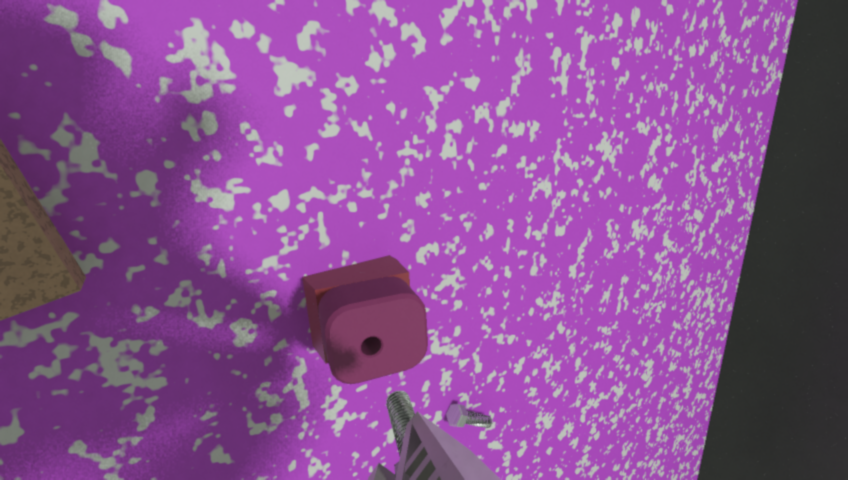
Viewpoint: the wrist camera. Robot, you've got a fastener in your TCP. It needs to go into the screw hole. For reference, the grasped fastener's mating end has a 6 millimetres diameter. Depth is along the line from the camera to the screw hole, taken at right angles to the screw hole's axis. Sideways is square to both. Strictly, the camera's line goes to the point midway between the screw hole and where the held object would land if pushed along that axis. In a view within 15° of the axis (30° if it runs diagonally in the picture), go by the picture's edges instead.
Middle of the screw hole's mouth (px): (371, 346)
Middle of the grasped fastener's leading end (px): (397, 399)
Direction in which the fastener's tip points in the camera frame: [-0.25, -0.32, 0.91]
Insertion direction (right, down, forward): [-0.35, -0.26, 0.90]
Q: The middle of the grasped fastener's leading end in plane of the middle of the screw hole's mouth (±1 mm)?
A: No
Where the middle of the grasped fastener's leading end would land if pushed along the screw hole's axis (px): (371, 347)
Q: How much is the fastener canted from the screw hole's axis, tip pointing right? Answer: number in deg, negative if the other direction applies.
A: 7
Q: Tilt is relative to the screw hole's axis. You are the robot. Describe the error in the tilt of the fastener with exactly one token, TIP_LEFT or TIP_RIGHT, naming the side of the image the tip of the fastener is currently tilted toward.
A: TIP_RIGHT
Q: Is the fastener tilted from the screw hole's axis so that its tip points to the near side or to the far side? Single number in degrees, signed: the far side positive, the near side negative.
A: -1
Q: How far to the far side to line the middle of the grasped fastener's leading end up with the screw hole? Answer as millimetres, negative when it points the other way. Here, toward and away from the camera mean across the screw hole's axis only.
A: 0
